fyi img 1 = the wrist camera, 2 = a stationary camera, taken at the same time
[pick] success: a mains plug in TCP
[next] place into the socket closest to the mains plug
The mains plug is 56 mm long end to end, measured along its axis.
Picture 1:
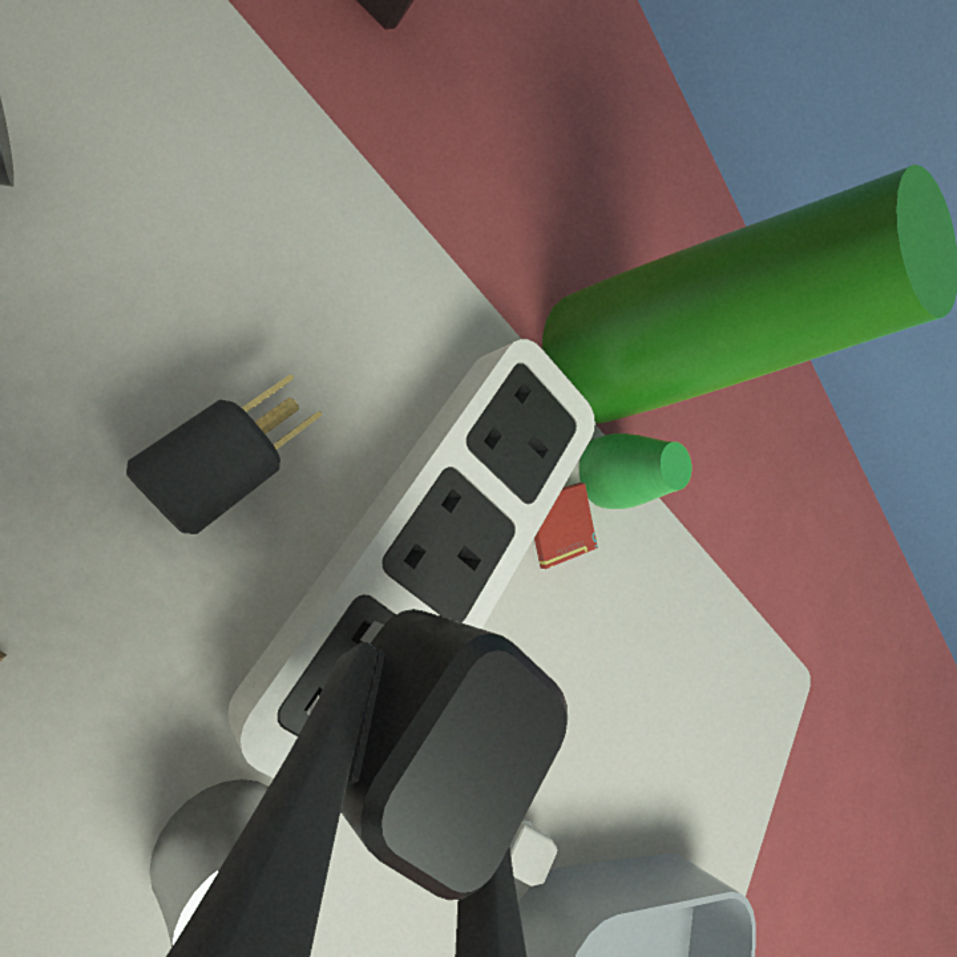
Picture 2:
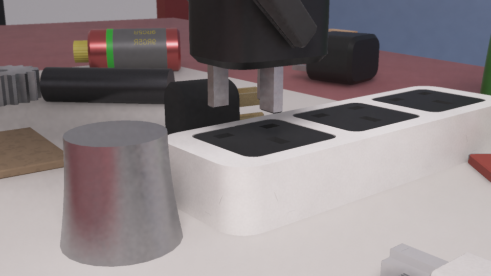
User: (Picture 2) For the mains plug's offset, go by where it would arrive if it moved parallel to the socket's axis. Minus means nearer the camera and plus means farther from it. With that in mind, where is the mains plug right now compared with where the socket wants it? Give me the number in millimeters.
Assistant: +2.2 mm
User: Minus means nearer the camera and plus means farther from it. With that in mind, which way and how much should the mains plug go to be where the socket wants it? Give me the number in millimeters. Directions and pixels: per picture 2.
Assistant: -2.2 mm
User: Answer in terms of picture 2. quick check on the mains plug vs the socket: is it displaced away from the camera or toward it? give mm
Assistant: away from the camera, 2.2 mm
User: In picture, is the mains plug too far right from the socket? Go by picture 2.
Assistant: No
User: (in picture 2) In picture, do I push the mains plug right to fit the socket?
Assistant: Yes
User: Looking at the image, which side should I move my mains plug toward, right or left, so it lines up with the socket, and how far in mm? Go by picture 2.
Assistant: Right, 2.0 mm
